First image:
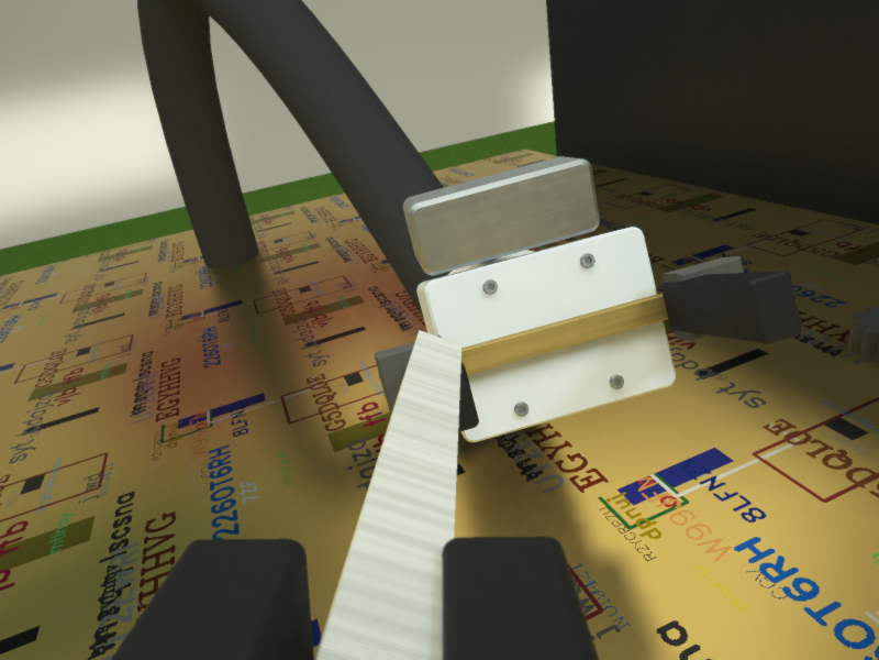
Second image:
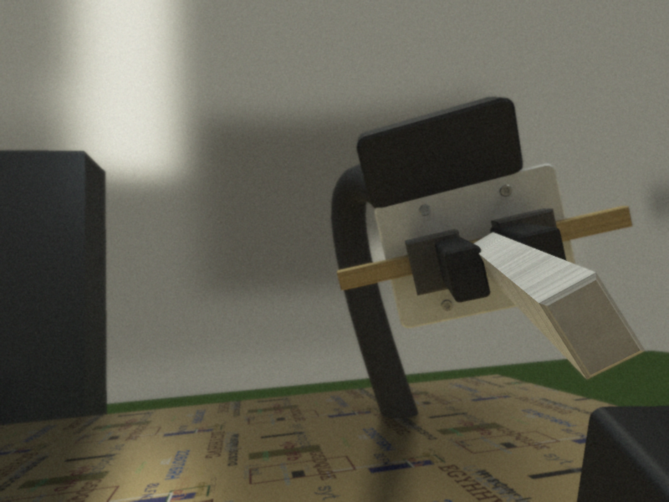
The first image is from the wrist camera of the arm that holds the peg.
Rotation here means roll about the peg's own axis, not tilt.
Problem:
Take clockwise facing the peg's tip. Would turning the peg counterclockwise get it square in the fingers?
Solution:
No
